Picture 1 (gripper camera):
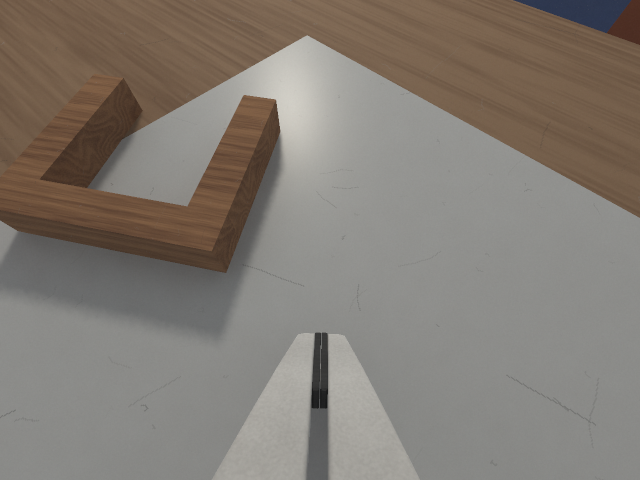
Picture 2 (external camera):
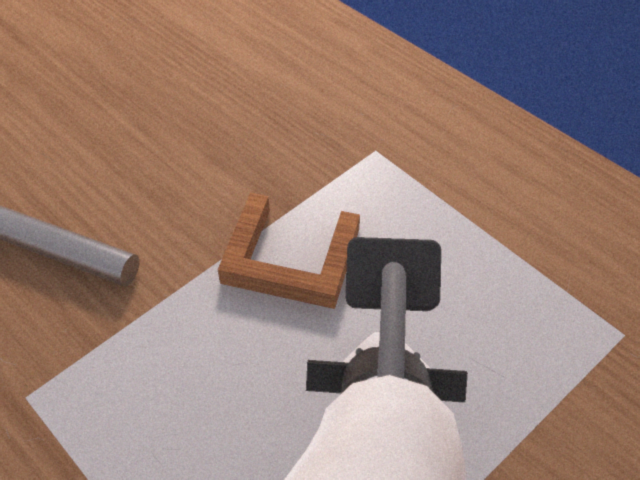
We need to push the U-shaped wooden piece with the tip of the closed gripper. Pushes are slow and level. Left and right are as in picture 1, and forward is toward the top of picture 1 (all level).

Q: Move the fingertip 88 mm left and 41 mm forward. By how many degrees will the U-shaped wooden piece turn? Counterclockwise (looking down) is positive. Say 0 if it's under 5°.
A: 0

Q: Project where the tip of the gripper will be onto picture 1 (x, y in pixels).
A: (100, 233)
